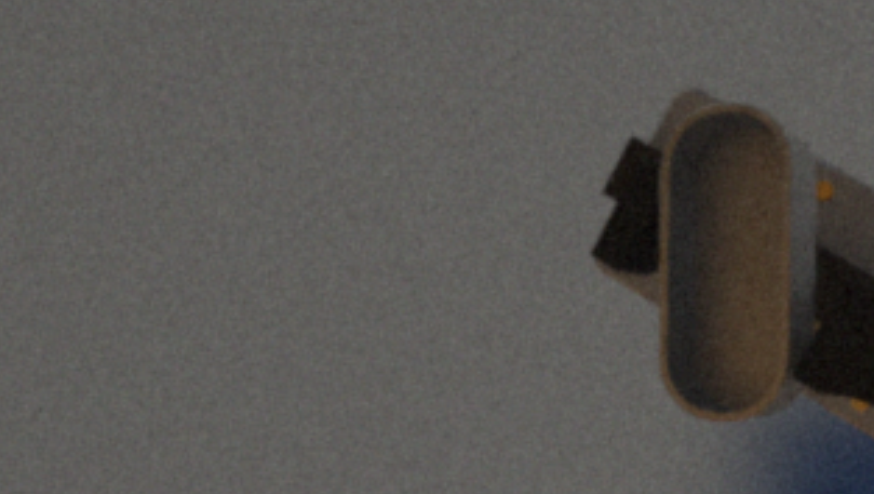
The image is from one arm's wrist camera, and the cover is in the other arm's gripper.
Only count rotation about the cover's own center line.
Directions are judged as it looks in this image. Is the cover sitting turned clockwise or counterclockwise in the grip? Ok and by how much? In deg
counterclockwise, 29 deg
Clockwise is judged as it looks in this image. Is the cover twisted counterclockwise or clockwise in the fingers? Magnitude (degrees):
counterclockwise, 29 deg
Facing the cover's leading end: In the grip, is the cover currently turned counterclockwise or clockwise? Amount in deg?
counterclockwise, 29 deg
